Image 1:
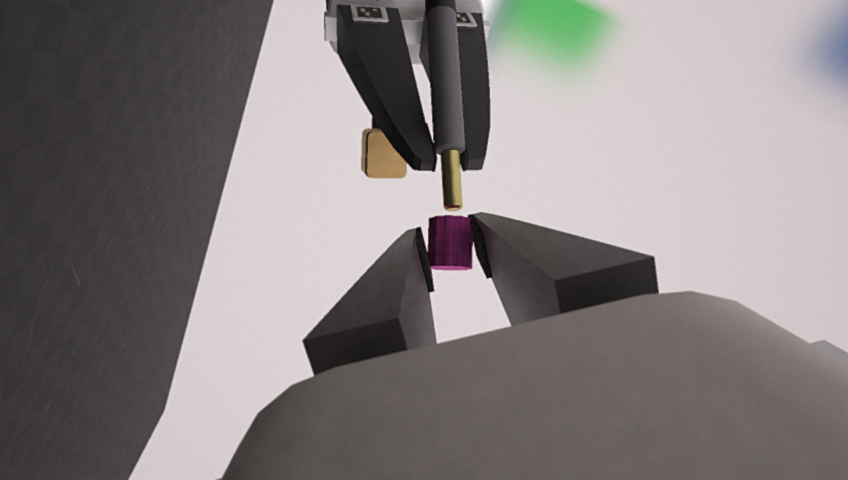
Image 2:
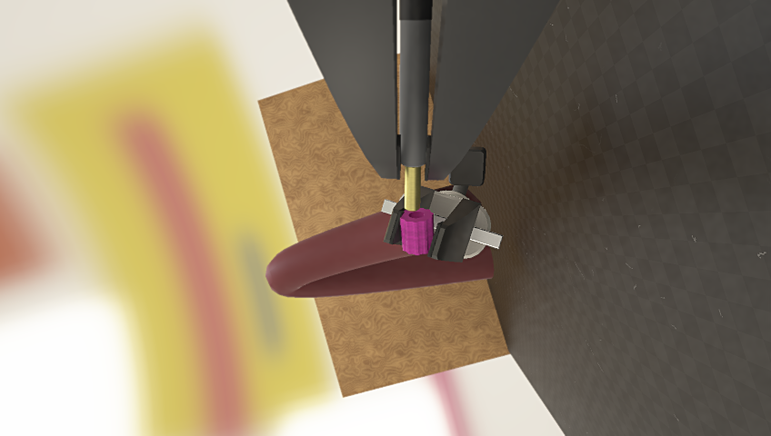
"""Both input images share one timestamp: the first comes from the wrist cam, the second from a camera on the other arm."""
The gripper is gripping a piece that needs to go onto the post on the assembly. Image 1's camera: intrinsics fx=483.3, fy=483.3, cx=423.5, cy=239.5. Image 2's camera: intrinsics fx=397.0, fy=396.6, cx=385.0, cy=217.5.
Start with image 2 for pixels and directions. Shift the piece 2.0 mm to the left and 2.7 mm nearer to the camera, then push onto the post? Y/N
No. Tilt the piece's back end 4° to the left, pivoting on its leading end. Then make that move, and push it straight on.
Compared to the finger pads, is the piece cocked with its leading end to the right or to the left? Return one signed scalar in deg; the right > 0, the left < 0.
-15
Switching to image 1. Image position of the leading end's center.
(450, 219)
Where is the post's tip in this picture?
(453, 209)
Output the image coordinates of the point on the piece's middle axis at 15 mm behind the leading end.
(449, 260)
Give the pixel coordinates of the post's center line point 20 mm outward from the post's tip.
(456, 263)
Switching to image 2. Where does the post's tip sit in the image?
(412, 209)
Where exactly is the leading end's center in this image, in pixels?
(416, 214)
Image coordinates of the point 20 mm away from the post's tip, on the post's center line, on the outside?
(411, 245)
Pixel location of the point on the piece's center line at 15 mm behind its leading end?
(418, 242)
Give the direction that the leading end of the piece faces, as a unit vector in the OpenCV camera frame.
[-0.09, -0.90, -0.43]
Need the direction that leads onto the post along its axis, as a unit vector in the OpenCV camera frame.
[-0.02, -0.89, -0.46]
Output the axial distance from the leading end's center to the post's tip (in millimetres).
4.4 mm
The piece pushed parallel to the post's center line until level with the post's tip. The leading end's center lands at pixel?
(416, 206)
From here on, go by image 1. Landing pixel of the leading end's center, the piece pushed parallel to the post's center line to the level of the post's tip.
(449, 208)
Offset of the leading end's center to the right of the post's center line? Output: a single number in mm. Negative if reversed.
-1.3
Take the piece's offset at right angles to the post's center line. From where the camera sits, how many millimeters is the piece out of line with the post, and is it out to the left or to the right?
1.3 mm, to the left
